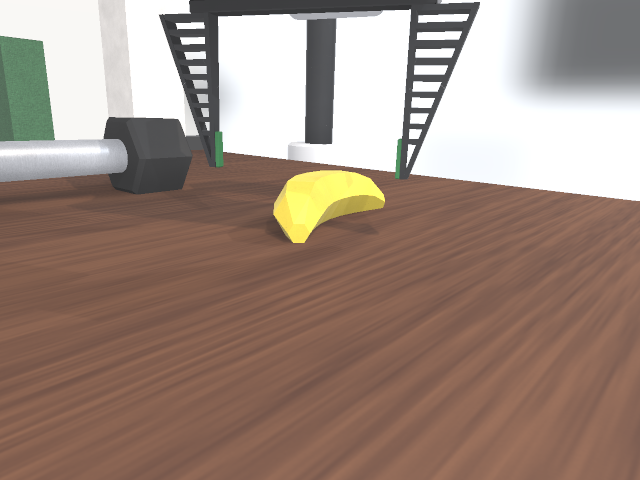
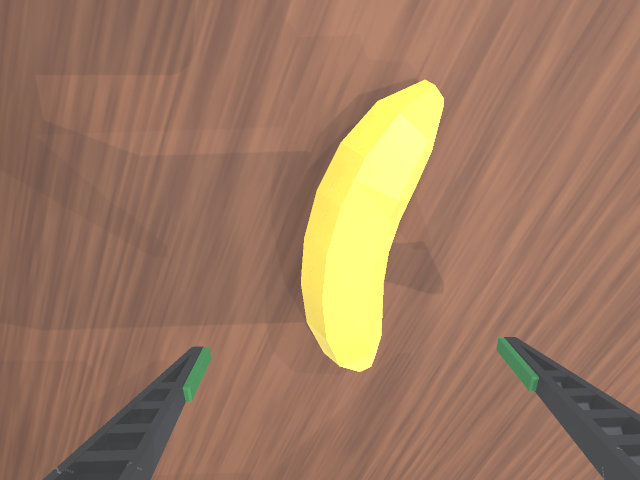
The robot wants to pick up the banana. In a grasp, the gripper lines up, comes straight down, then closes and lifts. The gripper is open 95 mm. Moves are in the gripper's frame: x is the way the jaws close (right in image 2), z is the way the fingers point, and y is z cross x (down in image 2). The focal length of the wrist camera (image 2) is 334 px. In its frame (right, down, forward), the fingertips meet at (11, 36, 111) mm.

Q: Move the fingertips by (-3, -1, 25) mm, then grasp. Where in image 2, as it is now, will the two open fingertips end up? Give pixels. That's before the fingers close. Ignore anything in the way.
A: (222, 310) and (458, 303)

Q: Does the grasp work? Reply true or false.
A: true

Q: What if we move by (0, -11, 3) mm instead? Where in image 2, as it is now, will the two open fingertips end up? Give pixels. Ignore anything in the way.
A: (209, 318) and (496, 309)

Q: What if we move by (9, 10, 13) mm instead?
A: (248, 351) and (500, 344)

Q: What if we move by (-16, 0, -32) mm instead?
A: (103, 439) and (497, 427)

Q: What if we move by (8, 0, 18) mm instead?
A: (247, 321) and (494, 313)

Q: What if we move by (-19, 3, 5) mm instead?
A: (162, 351) and (434, 343)
